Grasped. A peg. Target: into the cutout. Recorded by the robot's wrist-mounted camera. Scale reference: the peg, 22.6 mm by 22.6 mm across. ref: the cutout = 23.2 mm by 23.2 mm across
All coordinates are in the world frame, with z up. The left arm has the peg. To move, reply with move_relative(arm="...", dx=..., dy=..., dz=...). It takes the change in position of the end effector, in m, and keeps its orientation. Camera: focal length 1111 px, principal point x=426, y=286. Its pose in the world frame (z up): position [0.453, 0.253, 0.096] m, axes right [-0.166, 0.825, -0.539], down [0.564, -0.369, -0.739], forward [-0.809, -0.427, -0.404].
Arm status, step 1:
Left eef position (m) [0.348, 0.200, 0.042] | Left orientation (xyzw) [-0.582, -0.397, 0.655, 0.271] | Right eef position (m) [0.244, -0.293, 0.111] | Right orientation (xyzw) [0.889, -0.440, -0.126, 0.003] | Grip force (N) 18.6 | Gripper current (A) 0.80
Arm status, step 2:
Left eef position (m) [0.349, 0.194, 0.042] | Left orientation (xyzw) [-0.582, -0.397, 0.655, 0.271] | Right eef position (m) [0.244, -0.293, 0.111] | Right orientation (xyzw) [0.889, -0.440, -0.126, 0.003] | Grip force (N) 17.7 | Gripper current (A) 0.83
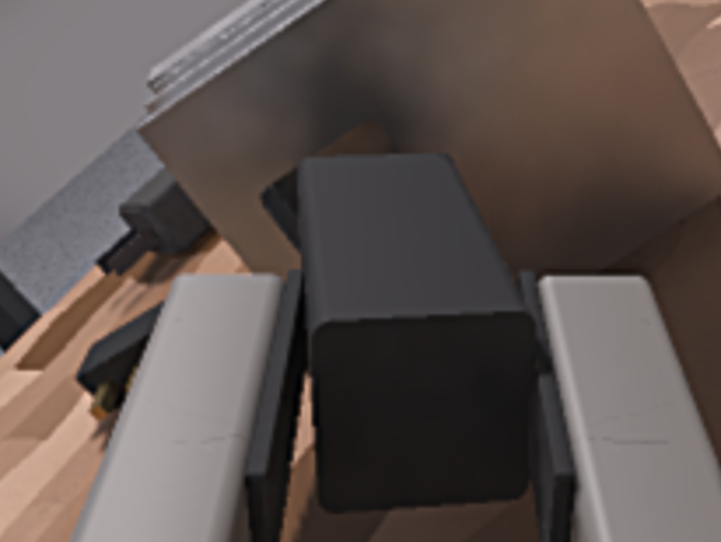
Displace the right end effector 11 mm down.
move_relative(arm="right", dx=0.000, dy=0.000, dz=-0.011)
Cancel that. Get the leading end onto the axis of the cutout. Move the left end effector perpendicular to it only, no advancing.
move_relative(arm="left", dx=0.001, dy=-0.004, dz=-0.002)
